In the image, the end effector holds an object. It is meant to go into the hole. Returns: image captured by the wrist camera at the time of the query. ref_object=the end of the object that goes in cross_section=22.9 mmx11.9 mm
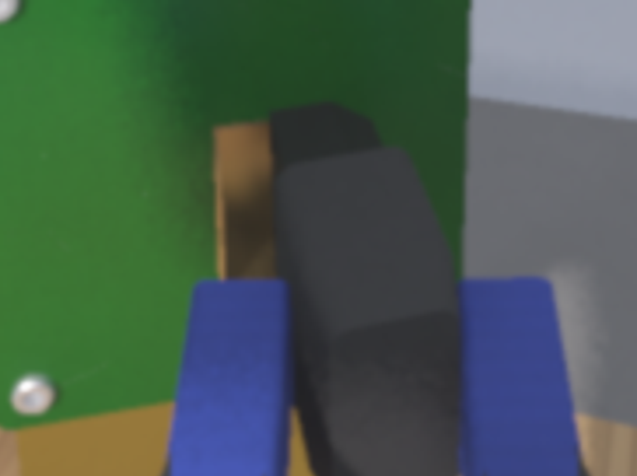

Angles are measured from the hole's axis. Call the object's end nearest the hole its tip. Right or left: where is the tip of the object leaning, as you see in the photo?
left
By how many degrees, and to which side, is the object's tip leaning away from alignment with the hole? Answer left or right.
2 degrees, left
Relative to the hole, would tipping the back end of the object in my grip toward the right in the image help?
No
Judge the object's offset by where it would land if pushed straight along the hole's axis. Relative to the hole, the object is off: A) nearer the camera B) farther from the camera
A
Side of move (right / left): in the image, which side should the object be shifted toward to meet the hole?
Left
